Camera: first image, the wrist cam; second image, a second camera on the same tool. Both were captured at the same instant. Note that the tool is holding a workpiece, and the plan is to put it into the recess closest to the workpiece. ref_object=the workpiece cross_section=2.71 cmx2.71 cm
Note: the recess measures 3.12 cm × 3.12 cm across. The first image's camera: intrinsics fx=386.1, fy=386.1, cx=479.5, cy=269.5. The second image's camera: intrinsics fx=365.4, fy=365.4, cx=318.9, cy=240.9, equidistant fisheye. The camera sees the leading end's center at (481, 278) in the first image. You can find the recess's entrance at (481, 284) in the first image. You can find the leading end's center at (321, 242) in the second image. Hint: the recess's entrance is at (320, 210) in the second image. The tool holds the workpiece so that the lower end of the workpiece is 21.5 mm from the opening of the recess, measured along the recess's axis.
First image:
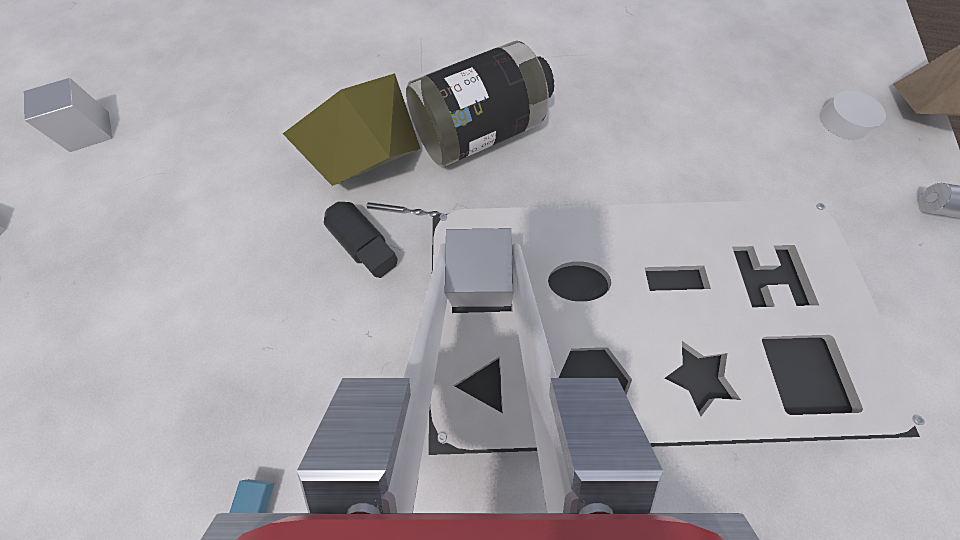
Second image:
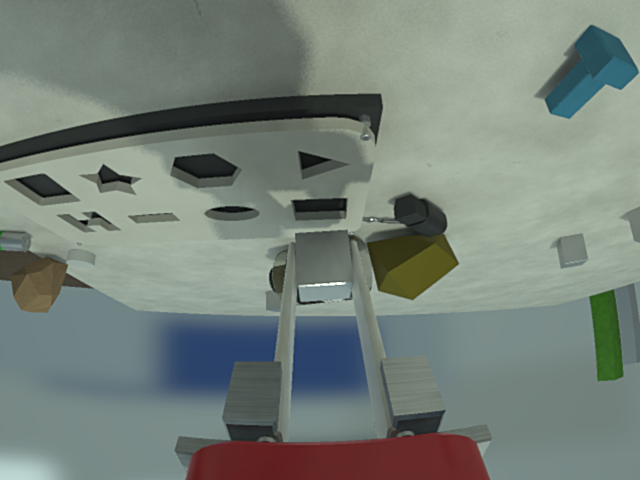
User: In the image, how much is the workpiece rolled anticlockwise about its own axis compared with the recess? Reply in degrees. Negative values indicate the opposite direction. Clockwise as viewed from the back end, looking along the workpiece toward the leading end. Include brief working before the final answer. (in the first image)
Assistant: Across its leading end, its midline runs from (452, 278) to (510, 278)
Matched to the recess, that would run from (452, 279) to (510, 277)
So it's rolled about 2° clockwise
Final answer: -2

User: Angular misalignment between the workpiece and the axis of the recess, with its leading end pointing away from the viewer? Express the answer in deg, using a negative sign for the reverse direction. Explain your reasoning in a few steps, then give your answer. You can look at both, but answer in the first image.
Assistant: If it were straight, the workpiece would be seen about 22° from end-on
It's seen about 15° from end-on
Its back end leans 22 - 15 = 7° toward the viewer, so its leading end points away from the viewer
Final answer: +7

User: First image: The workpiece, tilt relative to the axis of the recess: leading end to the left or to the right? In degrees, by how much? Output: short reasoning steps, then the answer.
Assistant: Leading end at (481, 278)
20 mm back along its center line: (479, 266)
If it were straight, that would be at (481, 260)
The difference has a component of 1.9 px to the left
At about 2.35 px/mm, that's 1.9 / 2.35 = 0.8 mm
Its back end leans asin(0.8 / 20) = 2° that way, so its leading end points to the right
Final answer: 2° right

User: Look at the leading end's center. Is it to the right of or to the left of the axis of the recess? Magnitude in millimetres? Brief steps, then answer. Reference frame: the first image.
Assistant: Leading end at (481, 278), recess at (481, 284)
Gap along the axis ≈ 21.5 mm
Pushed straight in, it lands at (481, 294)
Its miss has a component of 0.1 px to the left
Scale that way ≈ 1.89 px/mm
Offset = 0.1 / 1.89 = 0.1 mm
Final answer: 0.1 mm left

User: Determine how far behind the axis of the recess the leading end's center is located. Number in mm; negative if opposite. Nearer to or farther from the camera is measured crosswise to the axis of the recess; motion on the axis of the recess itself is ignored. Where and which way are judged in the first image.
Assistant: -5.7

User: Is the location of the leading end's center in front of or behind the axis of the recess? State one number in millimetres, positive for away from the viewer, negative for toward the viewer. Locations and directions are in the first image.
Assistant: -5.7
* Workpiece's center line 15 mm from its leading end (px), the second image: (323, 267)
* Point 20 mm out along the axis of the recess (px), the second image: (321, 242)
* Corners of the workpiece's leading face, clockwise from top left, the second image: (294, 232), (347, 229), (344, 250), (297, 253)
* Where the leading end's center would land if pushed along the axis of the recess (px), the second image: (320, 206)
